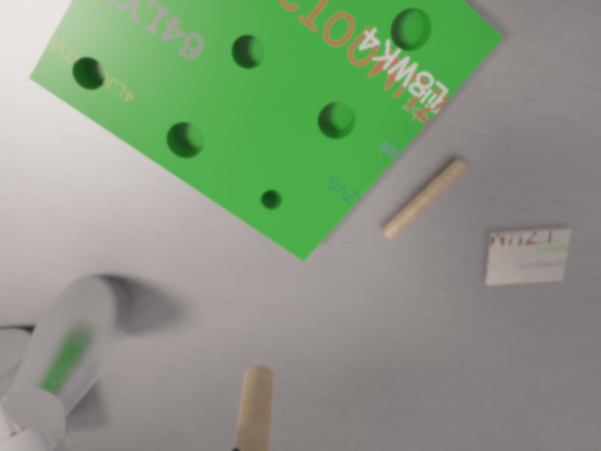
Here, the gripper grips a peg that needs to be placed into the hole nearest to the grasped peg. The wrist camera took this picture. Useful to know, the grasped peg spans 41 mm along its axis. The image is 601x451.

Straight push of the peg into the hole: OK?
Yes. It's lined up and straight, so slide it straight in.
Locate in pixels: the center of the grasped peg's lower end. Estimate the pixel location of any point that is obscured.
(259, 375)
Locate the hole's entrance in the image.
(271, 200)
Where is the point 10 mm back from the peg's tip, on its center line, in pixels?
(255, 416)
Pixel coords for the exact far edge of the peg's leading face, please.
(259, 384)
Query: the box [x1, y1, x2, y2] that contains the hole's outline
[261, 190, 282, 209]
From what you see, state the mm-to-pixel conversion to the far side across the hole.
2.6
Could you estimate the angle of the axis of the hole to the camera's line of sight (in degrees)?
23
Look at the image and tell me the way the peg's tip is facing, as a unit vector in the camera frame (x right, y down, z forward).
[0.02, -0.42, 0.91]
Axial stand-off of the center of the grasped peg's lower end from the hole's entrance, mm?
87.0 mm
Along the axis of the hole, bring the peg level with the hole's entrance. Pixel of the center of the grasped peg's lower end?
(271, 200)
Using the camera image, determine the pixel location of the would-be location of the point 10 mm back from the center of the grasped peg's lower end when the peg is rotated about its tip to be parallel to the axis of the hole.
(256, 415)
